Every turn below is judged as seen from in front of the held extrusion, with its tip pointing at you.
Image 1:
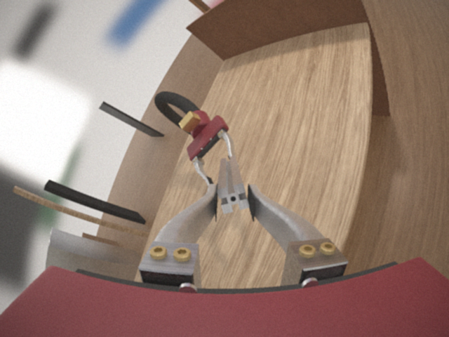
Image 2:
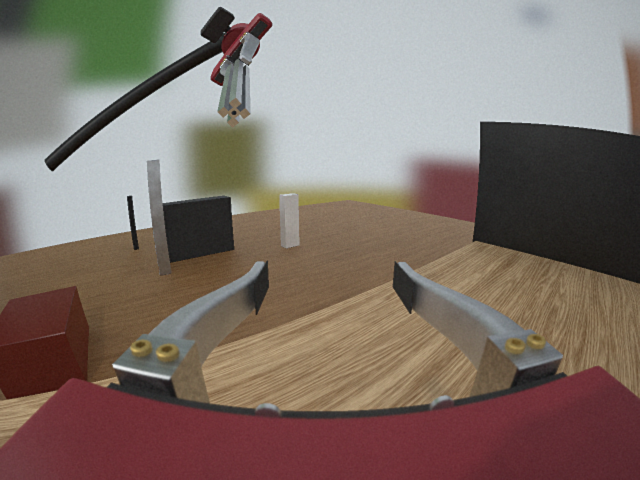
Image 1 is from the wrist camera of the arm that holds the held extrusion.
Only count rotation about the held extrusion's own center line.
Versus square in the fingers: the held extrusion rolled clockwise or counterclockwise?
clockwise
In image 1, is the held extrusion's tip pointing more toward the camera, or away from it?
away
